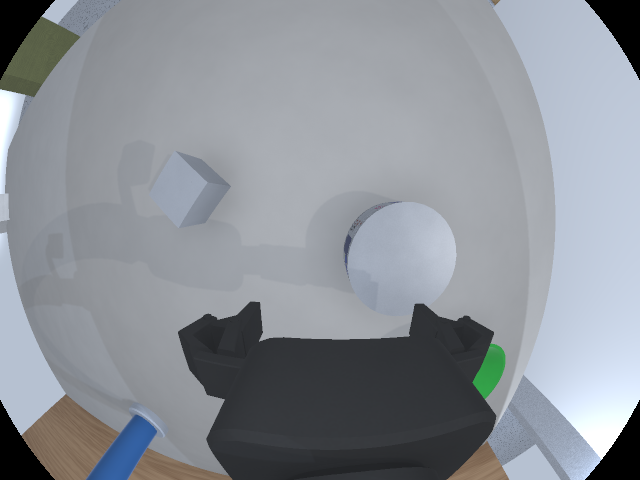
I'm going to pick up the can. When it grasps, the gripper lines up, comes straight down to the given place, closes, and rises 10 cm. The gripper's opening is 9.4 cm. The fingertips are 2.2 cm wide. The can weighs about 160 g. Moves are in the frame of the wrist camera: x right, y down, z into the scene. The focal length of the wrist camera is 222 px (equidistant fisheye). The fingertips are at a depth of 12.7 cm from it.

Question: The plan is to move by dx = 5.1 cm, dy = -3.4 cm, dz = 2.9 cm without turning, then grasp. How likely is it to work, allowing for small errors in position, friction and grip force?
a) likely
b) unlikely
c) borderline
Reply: a

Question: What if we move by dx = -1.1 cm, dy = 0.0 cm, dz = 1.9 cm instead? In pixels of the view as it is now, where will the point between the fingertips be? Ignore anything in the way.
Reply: [320, 312]

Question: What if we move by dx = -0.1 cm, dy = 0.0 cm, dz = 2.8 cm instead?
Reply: [334, 308]

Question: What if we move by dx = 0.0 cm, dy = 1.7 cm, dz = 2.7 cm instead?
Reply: [335, 330]

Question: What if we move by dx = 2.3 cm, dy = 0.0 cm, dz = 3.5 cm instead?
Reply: [364, 304]

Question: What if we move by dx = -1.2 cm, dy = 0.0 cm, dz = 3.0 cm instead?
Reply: [318, 307]

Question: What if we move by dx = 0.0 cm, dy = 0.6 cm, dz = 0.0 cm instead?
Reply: [338, 330]

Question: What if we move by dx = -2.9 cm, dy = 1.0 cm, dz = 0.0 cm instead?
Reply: [290, 336]
